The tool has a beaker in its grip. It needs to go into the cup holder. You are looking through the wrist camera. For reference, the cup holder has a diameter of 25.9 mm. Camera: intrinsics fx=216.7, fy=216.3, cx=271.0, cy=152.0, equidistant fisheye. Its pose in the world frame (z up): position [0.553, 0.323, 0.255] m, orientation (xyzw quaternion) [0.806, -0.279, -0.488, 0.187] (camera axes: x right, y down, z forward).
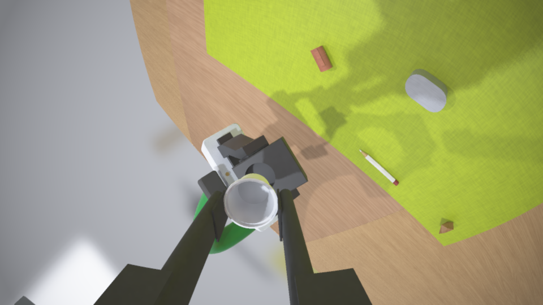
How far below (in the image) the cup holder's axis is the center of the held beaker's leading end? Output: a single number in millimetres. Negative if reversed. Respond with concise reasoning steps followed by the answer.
Leading end at (253, 189), cup holder at (259, 177)
Gap along the axis ≈ 27.8 mm
Pushed straight in, it lands at (259, 180)
Its miss has a component of 2.3 px down in the image
Scale that way ≈ 1.16 px/mm
Offset = 2.3 / 1.16 = 2.0 mm
=> 2.0
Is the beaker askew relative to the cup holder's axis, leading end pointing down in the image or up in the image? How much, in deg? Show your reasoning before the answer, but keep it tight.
Leading end at (253, 189)
20 mm back along its center line: (251, 200)
If it were straight, that would be at (247, 198)
The difference has a component of 1.4 px down in the image
At about 1.5 px/mm, that's 1.4 / 1.5 = 0.9 mm
Its rear end leans asin(0.9 / 20) = 3° that way, so its leading end points up in the image
=> 3 degrees up
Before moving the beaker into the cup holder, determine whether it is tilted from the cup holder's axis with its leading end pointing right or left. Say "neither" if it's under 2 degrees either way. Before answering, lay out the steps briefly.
Leading end at (253, 189)
20 mm back along its center line: (251, 200)
If it were straight, that would be at (247, 198)
The difference has a component of 3.6 px right
At about 1.57 px/mm, that's 3.6 / 1.57 = 2.3 mm
Its rear end leans asin(2.3 / 20) = 7° that way, so its leading end points left
=> Left
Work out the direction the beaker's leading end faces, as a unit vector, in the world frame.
[-0.84, 0.11, -0.53]
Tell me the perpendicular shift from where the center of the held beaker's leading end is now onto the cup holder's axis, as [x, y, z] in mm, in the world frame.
[0.9, 1.3, -1.2]
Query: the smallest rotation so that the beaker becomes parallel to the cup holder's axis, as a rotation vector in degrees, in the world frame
[-4, -3, 5]
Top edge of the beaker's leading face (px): (253, 173)
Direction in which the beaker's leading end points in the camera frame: [-0.01, -0.17, 0.99]
